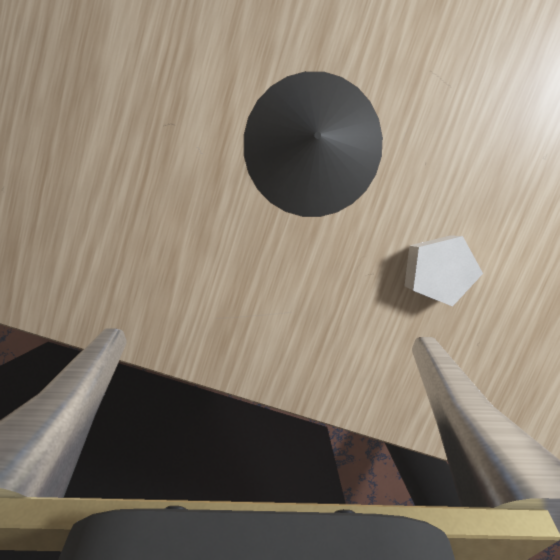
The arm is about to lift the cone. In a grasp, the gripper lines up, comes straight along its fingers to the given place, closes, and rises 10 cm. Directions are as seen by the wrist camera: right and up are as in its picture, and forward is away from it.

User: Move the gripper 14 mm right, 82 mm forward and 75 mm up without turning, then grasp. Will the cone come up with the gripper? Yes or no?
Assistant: No

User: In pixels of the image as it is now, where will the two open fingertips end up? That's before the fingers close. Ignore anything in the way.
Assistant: (208, 188) and (385, 193)

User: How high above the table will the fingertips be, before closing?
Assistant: 7 mm
